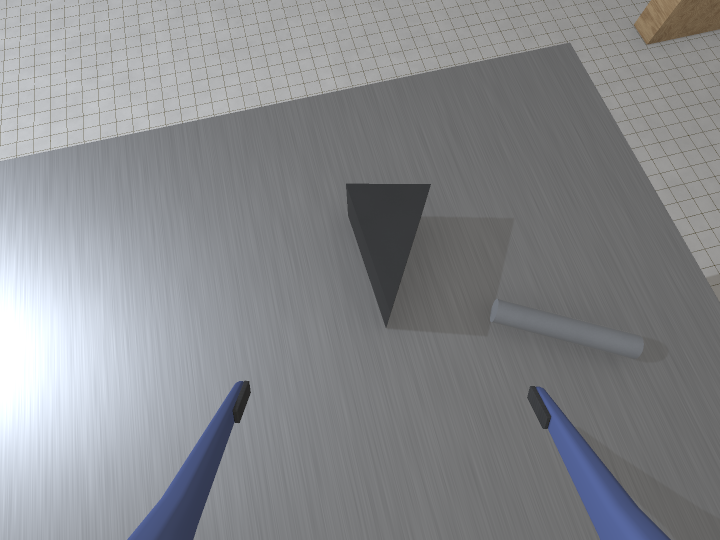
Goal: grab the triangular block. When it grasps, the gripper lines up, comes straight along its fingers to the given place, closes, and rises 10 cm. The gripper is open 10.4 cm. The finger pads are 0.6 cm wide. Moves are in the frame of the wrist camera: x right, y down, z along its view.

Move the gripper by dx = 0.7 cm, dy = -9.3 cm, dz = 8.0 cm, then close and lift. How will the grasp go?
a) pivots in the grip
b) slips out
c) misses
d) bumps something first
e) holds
c

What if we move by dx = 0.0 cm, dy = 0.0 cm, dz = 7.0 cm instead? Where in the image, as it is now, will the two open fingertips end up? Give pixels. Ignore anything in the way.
[284, 349] and [474, 352]

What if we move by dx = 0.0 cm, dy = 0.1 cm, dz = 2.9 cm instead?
[267, 369] and [500, 373]
